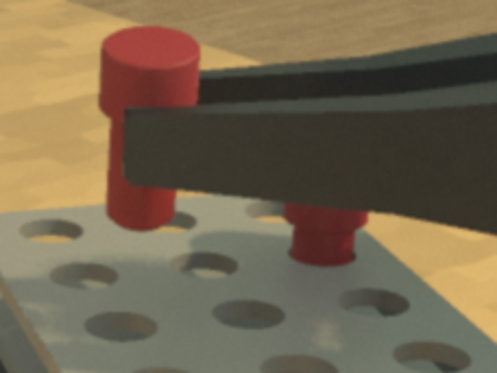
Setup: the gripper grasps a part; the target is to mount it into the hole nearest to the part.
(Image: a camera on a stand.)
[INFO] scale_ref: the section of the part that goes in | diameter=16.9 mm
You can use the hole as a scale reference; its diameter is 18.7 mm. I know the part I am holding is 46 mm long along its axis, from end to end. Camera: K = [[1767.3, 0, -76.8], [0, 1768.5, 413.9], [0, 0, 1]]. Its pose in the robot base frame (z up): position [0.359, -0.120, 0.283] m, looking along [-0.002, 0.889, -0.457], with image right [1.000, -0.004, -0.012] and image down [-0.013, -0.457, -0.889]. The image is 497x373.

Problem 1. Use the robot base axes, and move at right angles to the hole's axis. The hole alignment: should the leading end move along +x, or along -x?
-x
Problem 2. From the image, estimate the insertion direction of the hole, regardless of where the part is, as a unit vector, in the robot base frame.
[0.00, 0.00, -1.00]
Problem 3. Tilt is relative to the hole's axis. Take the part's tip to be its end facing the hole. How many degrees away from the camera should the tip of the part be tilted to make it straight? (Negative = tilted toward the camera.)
-9°
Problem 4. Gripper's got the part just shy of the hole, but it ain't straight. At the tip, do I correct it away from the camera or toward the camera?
Toward
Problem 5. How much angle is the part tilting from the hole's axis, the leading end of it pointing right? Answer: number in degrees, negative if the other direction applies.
-1
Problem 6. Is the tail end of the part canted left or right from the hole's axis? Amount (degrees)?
1° right
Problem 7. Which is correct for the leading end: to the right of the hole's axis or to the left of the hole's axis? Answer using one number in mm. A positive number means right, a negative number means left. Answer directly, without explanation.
3.4
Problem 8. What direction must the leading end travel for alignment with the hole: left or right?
Left
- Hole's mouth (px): (120, 326)
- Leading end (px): (139, 218)
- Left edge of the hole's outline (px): (83, 325)
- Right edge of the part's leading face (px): (165, 219)
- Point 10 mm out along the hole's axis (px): (122, 290)
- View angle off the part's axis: 60°
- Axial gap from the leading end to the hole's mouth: 29.2 mm
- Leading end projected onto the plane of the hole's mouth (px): (134, 327)
